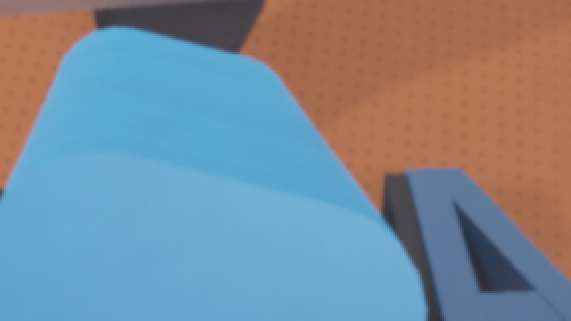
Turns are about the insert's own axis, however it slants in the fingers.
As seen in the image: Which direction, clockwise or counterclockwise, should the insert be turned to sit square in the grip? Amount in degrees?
16° counterclockwise
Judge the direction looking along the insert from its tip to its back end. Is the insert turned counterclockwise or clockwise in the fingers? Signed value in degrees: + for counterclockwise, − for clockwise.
16
